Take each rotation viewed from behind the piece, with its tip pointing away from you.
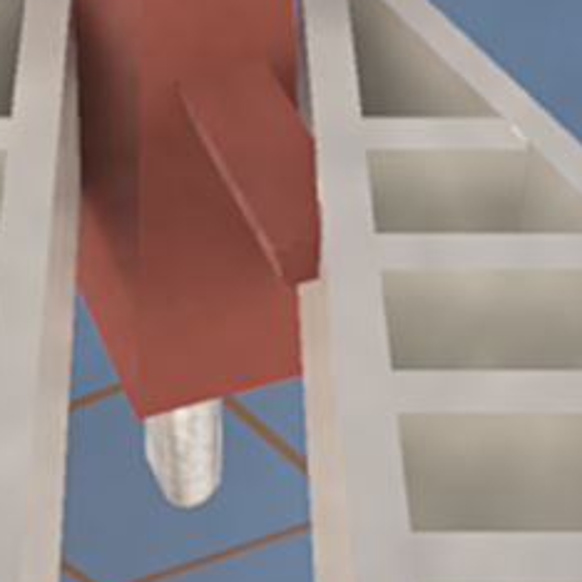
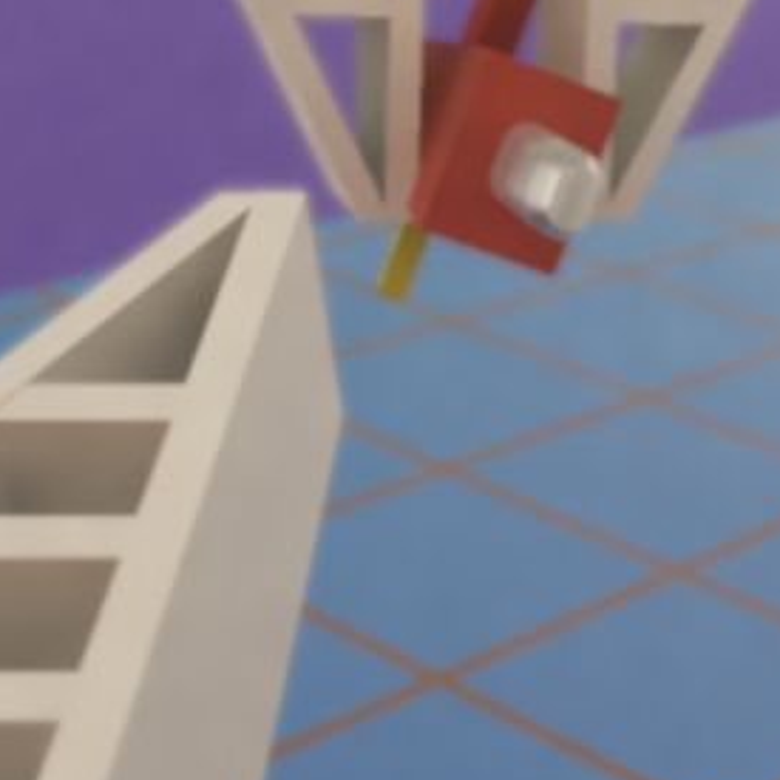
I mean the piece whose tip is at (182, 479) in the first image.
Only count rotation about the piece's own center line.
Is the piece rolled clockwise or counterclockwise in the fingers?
Counterclockwise
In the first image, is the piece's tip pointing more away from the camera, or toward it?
Away
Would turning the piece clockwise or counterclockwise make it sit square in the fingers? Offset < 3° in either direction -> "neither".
Clockwise
